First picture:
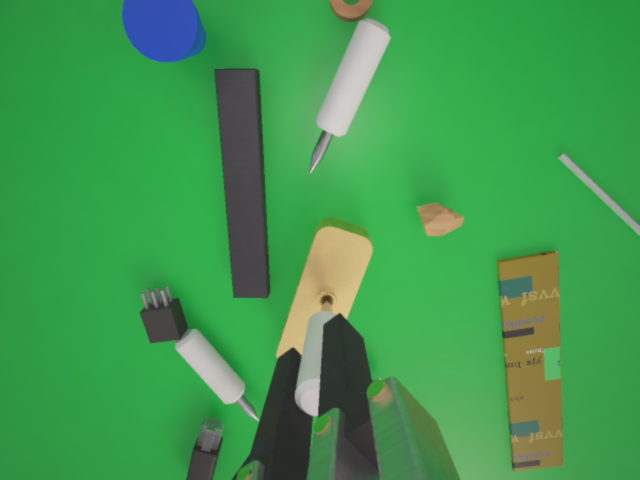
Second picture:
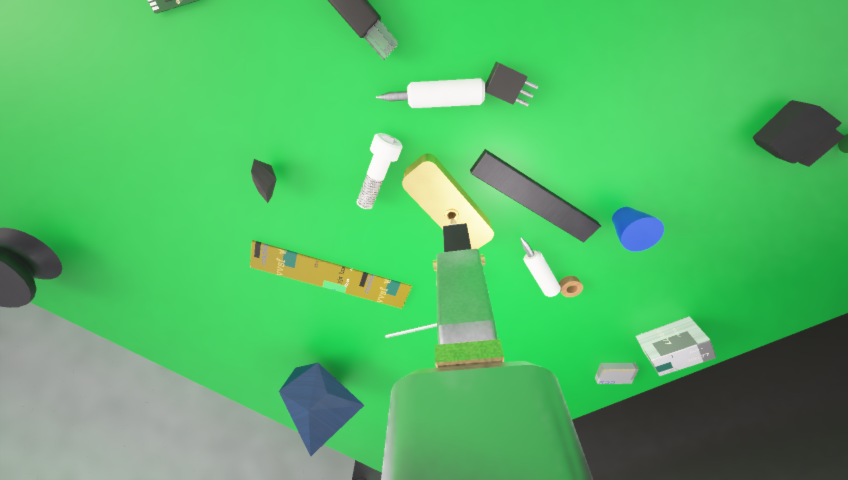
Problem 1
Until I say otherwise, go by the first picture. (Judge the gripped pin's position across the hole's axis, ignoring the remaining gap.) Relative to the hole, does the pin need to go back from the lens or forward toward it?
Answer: Back from the lens, 0.8 mm.

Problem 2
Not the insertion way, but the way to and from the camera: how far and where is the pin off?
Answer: 0.8 mm too close to the camera

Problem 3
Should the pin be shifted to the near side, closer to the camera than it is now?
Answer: No
